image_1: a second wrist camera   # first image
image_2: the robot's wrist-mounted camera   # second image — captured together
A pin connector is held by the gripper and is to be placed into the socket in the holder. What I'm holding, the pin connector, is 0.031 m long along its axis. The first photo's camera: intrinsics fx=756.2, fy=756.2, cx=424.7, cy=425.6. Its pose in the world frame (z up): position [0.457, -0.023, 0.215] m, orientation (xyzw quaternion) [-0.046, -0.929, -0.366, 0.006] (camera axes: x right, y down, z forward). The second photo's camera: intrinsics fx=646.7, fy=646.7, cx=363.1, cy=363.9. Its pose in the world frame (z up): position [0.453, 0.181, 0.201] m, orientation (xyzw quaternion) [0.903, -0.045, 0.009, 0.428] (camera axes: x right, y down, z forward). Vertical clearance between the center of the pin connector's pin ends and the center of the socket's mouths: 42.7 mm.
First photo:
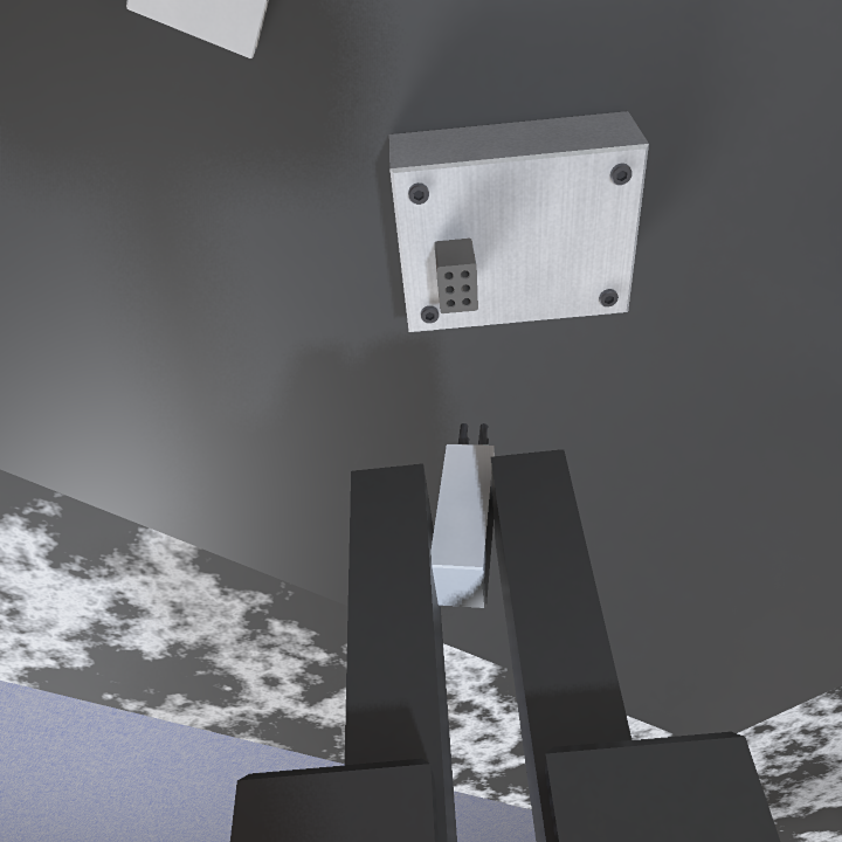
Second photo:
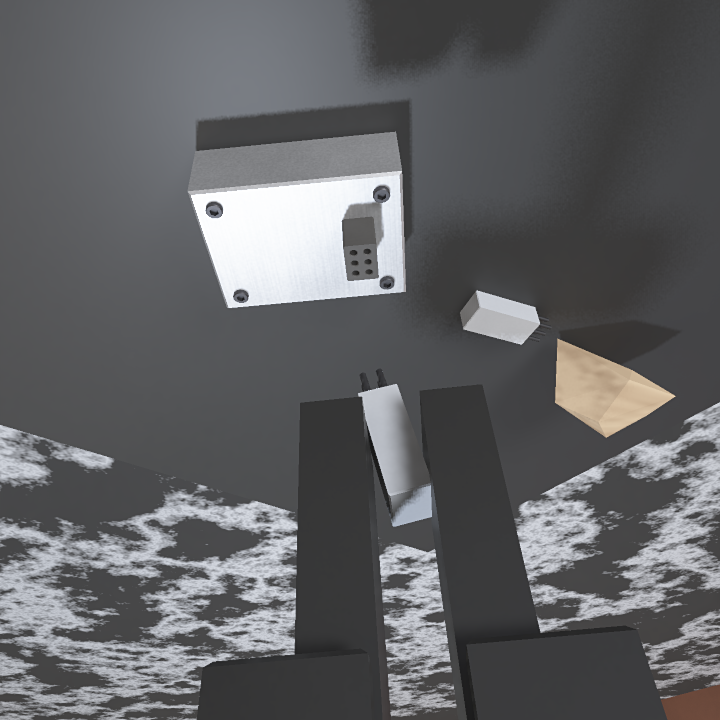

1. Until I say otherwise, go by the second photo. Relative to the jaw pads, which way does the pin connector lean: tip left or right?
Left
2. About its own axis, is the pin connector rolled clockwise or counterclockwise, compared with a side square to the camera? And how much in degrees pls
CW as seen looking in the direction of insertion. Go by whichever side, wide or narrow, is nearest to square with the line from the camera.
Clockwise, 7 degrees
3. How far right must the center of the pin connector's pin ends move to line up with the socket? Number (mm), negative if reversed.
-0.3
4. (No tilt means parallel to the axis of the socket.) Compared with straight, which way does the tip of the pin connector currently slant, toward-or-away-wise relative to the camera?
Away from the camera
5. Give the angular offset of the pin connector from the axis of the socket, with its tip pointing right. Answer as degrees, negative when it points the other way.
-10
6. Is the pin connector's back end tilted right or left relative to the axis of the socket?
Right
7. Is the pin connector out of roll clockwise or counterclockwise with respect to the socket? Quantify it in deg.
Counterclockwise, 1 degree
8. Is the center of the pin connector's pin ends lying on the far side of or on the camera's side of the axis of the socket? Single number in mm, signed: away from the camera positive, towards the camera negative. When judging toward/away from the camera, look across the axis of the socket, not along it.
-4.1
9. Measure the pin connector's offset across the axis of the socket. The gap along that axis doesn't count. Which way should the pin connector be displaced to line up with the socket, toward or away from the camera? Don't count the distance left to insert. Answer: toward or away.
away
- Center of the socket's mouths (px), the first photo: [458, 289]
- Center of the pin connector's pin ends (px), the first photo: [475, 439]
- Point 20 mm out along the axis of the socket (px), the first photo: [465, 344]
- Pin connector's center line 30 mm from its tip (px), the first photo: [458, 584]
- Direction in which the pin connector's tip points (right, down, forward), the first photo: [0.13, -0.73, 0.67]
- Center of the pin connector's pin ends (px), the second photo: [372, 383]
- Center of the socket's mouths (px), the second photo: [361, 262]
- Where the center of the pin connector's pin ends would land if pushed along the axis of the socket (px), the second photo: [361, 250]
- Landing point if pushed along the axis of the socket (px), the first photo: [457, 305]
